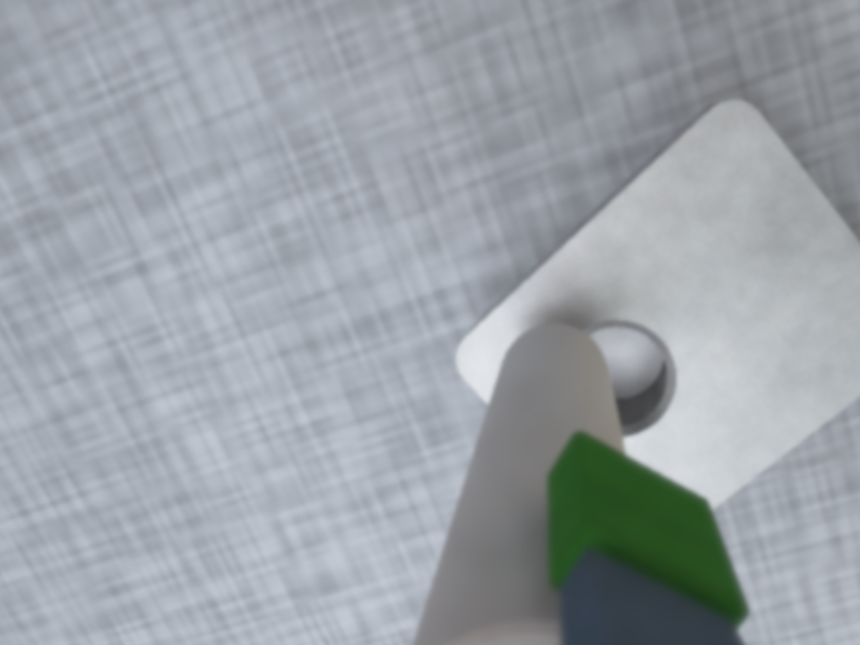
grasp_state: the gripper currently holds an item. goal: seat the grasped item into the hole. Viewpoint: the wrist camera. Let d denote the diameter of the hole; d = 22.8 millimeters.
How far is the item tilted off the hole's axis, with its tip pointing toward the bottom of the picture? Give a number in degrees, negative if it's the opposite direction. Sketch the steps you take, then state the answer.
Tip at (554, 378)
50 mm back along its center line: (551, 442)
If it were straight, that would be at (531, 456)
The difference has a component of 13.8 px toward the top of the picture
At about 5.98 px/mm, that's 13.8 / 5.98 = 2.3 mm
Its rear end leans asin(2.3 / 50) = 3° that way, so its tip points toward the bottom of the picture
Final answer: +3
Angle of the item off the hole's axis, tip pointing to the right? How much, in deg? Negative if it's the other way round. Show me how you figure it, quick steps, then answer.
Tip at (554, 378)
50 mm back along its center line: (551, 442)
If it were straight, that would be at (531, 456)
The difference has a component of 19.3 px to the right
At about 6.26 px/mm, that's 19.3 / 6.26 = 3.1 mm
Its rear end leans asin(3.1 / 50) = 4° that way, so its tip points to the left
Final answer: -4
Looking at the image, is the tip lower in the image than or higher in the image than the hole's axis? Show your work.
Tip at (554, 378), hole at (616, 380)
Gap along the axis ≈ 16.2 mm
Pushed straight in, it lands at (559, 360)
Its miss has a component of 18.8 px toward the top of the picture
Scale that way ≈ 4.44 px/mm
Offset = 18.8 / 4.44 = 4.2 mm
Final answer: Higher
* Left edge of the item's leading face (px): (499, 378)
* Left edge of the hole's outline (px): (565, 379)
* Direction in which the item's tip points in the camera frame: [0.01, -0.35, 0.94]
